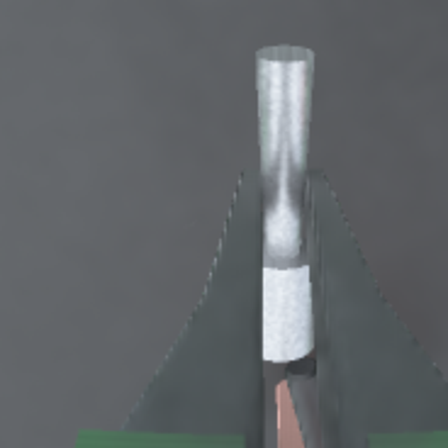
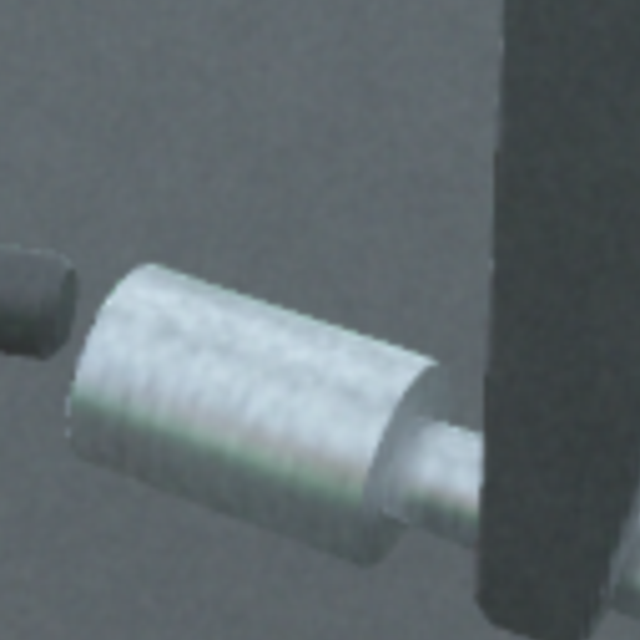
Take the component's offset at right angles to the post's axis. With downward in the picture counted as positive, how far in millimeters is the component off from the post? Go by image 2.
+3 mm
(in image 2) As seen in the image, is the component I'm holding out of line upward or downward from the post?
downward
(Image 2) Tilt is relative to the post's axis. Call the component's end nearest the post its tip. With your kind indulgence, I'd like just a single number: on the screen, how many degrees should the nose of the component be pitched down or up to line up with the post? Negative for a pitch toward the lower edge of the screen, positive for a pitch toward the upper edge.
-9.9°
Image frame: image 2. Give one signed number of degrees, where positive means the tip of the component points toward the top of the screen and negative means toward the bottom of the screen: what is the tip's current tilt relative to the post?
9.9
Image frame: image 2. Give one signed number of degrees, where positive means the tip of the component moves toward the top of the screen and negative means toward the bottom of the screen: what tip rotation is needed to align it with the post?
-9.9
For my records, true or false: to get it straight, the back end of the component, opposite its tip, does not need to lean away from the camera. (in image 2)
False
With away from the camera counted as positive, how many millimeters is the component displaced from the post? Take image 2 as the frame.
6 mm
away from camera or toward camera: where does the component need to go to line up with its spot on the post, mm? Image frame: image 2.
toward camera, 6 mm
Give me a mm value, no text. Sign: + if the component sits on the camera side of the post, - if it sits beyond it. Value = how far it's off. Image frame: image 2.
-6
